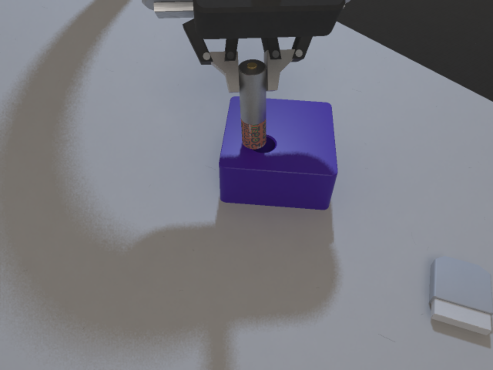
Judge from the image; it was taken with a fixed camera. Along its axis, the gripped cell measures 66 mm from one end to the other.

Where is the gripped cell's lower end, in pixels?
[254, 141]

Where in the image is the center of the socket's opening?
[262, 143]

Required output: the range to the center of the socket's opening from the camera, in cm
32.0 cm

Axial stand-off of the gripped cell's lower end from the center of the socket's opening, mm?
2 mm

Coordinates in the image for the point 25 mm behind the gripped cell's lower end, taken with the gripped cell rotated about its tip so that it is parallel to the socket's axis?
[255, 114]

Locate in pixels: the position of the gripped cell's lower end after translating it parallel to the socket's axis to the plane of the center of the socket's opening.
[254, 142]

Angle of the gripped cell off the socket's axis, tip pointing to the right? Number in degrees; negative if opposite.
3

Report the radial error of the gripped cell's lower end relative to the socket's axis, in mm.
7
